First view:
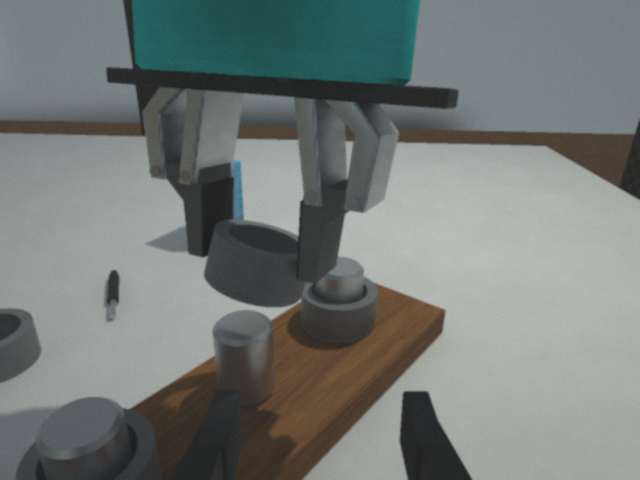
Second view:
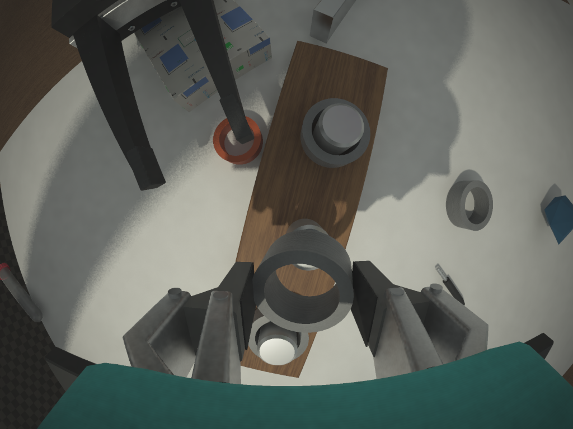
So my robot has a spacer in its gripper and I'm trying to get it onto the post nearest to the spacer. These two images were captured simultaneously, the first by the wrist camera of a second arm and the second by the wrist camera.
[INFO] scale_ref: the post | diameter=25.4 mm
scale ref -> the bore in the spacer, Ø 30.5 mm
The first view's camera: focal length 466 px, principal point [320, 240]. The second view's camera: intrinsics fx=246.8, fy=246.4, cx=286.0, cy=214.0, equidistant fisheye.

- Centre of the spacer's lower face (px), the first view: [253, 283]
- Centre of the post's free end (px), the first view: [242, 324]
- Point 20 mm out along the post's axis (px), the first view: [240, 282]
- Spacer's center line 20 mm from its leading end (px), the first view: [265, 239]
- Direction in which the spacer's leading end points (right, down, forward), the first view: [-0.28, 0.92, 0.28]
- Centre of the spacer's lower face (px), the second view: [307, 270]
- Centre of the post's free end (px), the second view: [309, 248]
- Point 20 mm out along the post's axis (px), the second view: [313, 259]
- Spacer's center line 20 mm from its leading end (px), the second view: [301, 296]
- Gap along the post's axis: 17.1 mm
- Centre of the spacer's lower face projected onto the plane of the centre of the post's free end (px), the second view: [304, 260]
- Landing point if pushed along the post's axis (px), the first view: [255, 317]
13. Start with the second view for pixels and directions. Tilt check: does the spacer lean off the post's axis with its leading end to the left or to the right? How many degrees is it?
Right, 14.7 degrees
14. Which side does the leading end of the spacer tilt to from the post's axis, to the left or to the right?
Right
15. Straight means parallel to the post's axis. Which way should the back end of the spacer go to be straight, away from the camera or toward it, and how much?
Toward the camera, 9.4 degrees.
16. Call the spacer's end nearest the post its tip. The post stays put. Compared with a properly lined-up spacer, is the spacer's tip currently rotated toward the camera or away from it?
The tip is rotated 9.4° toward the camera.
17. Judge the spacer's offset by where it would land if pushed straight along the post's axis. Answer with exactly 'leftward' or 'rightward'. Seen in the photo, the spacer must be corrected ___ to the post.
rightward
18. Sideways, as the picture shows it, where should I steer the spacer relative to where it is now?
Further right
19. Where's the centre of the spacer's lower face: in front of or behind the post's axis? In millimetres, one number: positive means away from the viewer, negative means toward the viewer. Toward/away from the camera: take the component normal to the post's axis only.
5.3
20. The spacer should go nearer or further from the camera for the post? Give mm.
Nearer, 5.3 mm.
